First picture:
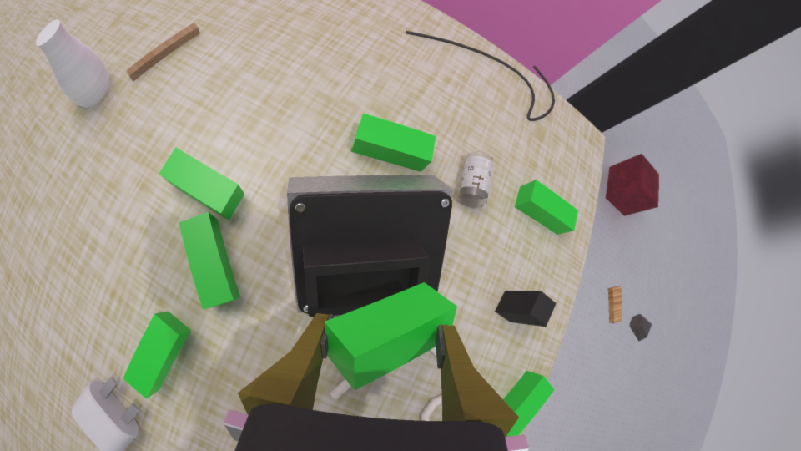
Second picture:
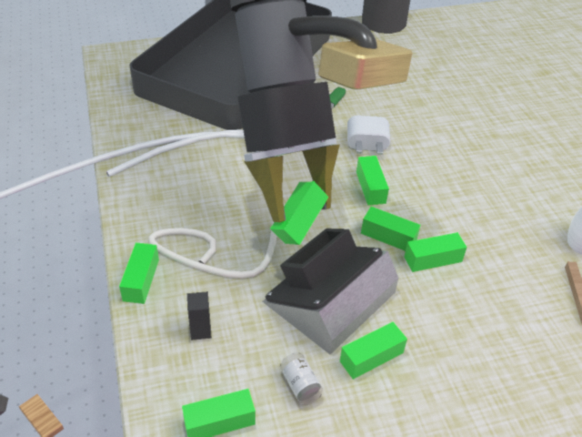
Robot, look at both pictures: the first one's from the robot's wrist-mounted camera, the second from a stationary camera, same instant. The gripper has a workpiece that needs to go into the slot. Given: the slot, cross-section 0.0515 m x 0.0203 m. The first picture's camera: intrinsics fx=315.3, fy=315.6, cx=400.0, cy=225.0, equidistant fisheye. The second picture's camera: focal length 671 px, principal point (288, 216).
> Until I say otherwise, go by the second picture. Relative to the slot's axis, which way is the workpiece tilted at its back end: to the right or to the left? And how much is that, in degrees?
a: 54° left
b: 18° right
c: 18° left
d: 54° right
c
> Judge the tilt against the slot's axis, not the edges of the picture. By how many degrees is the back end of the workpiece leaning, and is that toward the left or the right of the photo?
18°, toward the left.
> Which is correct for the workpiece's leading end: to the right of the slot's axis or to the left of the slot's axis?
right
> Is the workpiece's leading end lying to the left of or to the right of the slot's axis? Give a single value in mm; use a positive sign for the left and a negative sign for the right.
-3
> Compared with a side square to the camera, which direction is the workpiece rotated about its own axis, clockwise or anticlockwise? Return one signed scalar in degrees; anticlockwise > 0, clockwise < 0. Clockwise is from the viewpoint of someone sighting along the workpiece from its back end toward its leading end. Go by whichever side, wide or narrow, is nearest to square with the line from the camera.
26
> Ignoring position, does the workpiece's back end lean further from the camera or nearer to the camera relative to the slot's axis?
nearer
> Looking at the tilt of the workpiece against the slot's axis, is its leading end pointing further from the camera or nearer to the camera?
further
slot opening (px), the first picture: (368, 288)
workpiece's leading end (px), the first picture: (377, 318)
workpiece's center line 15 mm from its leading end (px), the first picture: (399, 338)
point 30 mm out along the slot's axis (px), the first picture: (384, 329)
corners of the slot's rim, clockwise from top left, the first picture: (316, 275), (419, 267), (415, 298), (318, 309)
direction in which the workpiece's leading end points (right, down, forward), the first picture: [-0.63, -0.37, 0.69]
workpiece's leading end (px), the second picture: (307, 220)
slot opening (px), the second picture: (314, 247)
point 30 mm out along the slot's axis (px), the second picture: (301, 216)
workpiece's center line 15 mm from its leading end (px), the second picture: (296, 209)
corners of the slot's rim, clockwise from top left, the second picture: (287, 262), (326, 231), (341, 231), (302, 264)
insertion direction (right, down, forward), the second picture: [0.39, 0.86, 0.32]
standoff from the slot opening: 26 mm
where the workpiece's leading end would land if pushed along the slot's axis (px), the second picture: (318, 246)
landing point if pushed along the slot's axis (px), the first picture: (365, 284)
